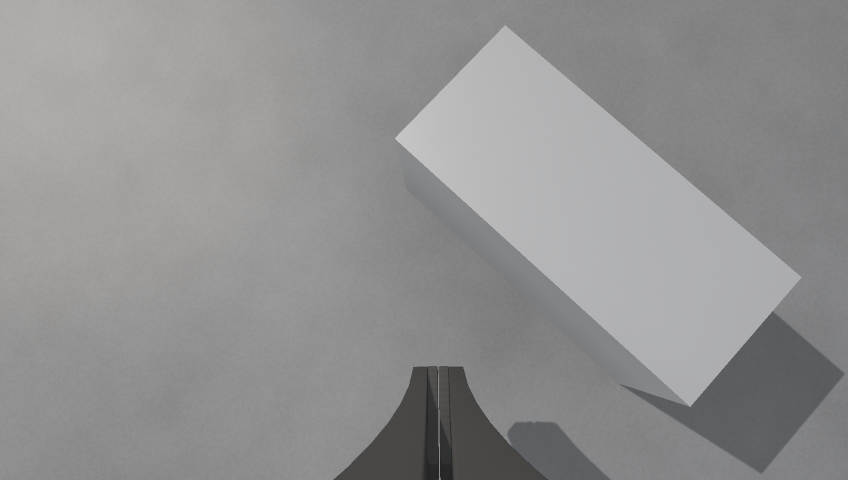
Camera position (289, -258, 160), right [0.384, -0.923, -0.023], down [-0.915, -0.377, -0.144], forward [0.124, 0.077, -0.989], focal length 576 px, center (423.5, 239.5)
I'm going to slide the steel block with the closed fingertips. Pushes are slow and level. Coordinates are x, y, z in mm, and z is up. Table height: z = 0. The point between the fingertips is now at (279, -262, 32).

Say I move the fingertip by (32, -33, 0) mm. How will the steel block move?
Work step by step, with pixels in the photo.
The push goes from (438, 373) to (635, 294).
In the photo, it goes mostly right.
The center of mass is at (567, 225). Projected to the push's height, it's at (577, 217).
The push's line passes below the center of mass.
Pushing right, below the center of mass, turns it counterclockwise.
Answer: It slides, and turns counterclockwise by about 25° (seen from above).

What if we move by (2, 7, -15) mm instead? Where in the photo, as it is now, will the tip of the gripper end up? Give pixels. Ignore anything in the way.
(413, 348)

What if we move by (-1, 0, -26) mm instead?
(436, 370)

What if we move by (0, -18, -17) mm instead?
(506, 397)

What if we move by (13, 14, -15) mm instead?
(407, 296)

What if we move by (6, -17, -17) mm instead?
(512, 372)

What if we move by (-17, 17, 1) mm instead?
(333, 417)
